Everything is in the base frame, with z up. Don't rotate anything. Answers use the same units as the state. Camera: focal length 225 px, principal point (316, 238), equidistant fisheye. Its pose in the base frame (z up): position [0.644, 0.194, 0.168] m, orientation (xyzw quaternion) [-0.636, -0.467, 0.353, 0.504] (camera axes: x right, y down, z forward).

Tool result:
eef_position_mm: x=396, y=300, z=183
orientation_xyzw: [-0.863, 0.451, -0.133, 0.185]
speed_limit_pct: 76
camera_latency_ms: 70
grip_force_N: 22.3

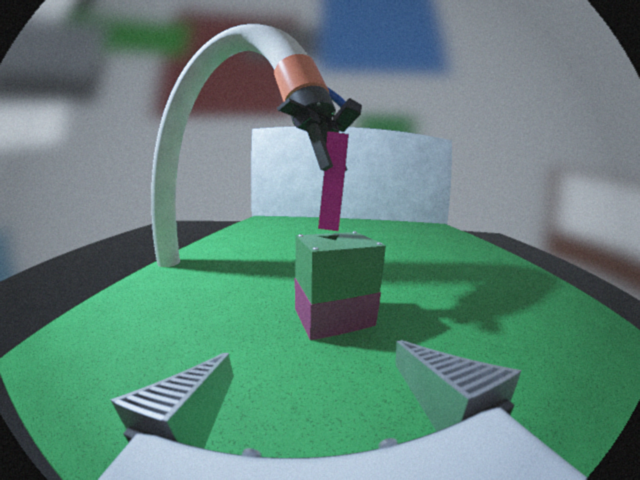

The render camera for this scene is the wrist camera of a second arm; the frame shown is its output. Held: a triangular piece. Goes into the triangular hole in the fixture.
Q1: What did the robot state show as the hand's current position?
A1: x=396, y=300, z=183
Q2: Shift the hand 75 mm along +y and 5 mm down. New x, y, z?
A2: x=396, y=375, z=178
